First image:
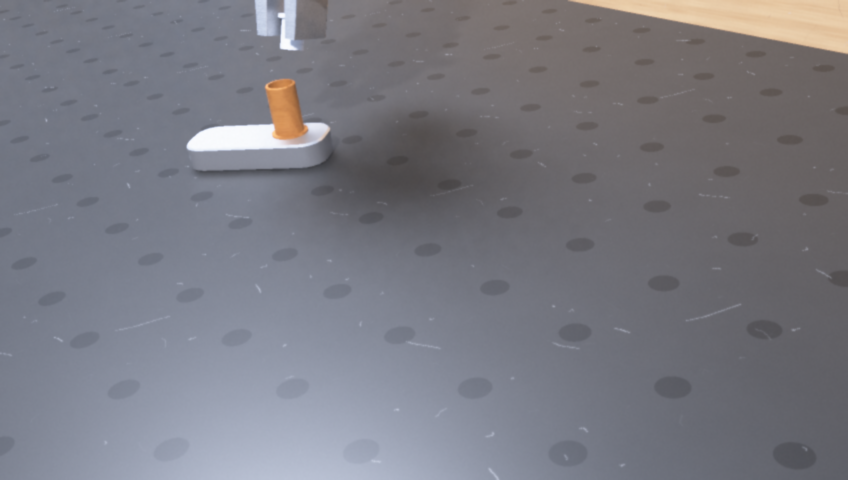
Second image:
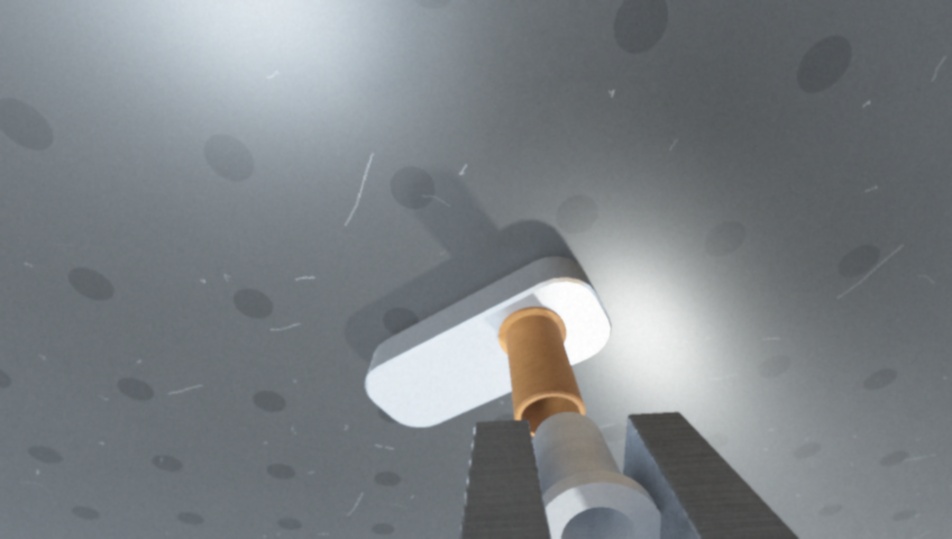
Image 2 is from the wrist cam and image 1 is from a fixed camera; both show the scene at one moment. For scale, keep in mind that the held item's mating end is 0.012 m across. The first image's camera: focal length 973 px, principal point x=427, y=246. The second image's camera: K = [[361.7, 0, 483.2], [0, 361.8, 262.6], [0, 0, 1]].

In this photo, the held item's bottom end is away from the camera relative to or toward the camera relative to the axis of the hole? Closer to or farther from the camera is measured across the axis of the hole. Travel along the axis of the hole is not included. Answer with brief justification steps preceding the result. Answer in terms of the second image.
The second image: leading end at x=567, y=444, hole at x=550, y=416
The first image: leading end at x=291, y=49, hole at x=280, y=84
Let g be the gap along the axis, d the offset away from the second image's camera, and s the offset to the right in the second image
s ≈ 2.1 mm
In the second image it looks 4.7 mm out along the axis: 0.81 g + 0.59 d - 0.01 s = 4.7
In the first image it looks 16.6 mm out along the axis: 0.95 g - 0.22 d - 0.2 s = 16.6
Solving: g = 15.0 mm, d = -12.6 mm
Answer: toward
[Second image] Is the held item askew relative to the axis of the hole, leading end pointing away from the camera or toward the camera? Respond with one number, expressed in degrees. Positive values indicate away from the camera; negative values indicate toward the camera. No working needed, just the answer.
20
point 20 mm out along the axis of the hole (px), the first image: x=272, y=47
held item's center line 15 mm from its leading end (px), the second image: x=592, y=520
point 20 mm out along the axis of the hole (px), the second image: x=571, y=515
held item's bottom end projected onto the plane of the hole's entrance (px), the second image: x=551, y=376
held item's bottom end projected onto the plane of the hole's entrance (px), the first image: x=297, y=76
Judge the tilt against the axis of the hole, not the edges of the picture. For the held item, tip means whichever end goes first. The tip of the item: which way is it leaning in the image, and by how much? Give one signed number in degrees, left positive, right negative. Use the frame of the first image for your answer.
15°
